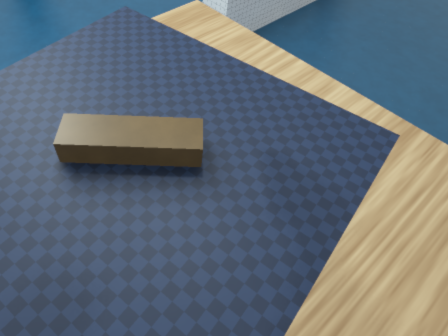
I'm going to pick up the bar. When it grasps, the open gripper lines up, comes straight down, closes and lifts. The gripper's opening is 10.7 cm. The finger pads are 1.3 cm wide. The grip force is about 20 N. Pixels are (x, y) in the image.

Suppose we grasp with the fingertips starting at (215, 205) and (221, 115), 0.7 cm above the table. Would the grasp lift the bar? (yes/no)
no
